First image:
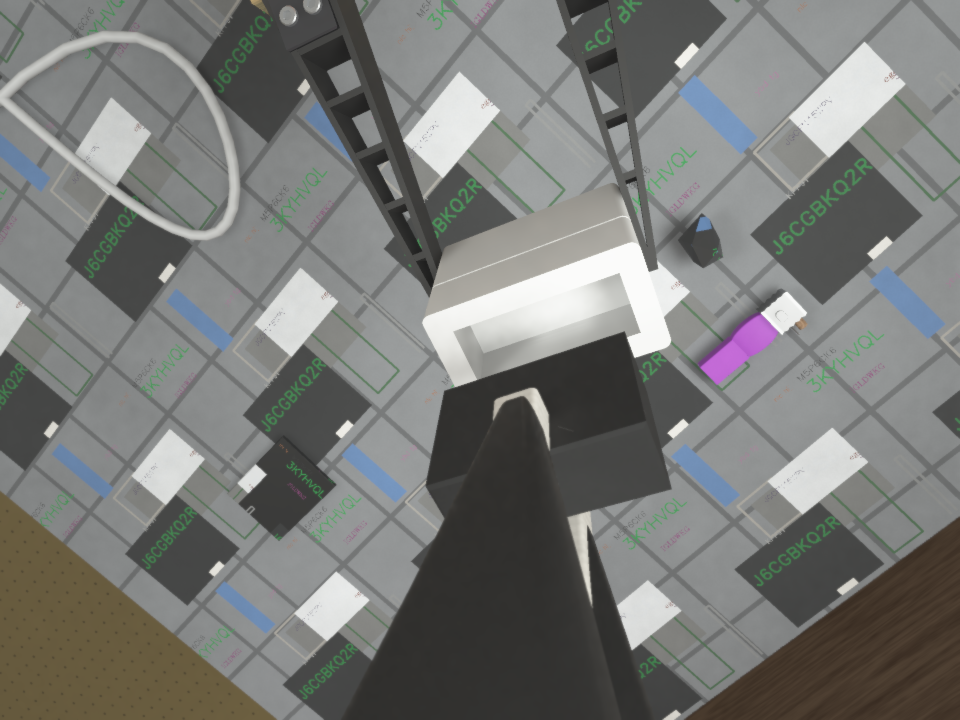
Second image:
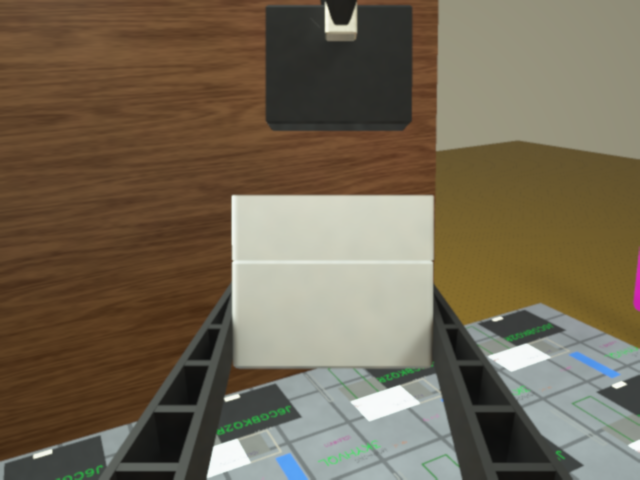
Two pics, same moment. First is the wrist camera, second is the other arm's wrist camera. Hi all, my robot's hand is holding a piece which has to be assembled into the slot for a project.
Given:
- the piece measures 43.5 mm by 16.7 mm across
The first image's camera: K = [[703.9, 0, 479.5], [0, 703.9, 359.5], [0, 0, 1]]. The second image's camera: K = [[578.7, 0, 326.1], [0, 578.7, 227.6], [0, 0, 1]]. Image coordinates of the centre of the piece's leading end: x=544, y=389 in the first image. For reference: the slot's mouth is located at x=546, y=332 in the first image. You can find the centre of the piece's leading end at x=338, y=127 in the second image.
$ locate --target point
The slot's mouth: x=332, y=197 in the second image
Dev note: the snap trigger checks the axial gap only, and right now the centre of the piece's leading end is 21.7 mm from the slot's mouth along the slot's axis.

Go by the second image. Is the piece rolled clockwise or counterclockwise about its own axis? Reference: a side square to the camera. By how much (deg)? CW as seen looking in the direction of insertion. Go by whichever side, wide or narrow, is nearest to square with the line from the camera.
Counterclockwise, 1°

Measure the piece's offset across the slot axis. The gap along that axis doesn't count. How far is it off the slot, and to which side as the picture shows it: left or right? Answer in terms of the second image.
1.8 mm to the right

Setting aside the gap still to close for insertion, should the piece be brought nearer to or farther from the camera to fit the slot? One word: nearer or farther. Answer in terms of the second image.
nearer

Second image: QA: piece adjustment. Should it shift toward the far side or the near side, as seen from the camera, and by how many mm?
Near side, 2.9 mm
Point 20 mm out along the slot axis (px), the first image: x=547, y=373
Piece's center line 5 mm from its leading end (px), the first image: x=544, y=401
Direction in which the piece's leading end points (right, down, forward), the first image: [0.06, -0.51, 0.86]
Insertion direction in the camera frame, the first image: [0.06, -0.51, 0.86]
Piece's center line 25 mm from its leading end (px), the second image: x=338, y=46
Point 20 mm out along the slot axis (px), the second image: x=332, y=131
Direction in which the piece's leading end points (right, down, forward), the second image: [0.00, 1.00, 0.03]
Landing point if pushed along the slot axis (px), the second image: x=338, y=197
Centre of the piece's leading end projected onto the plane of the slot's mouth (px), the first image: x=543, y=343

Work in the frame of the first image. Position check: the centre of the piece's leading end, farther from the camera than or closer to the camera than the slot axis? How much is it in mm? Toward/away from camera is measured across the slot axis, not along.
Farther, 3.3 mm
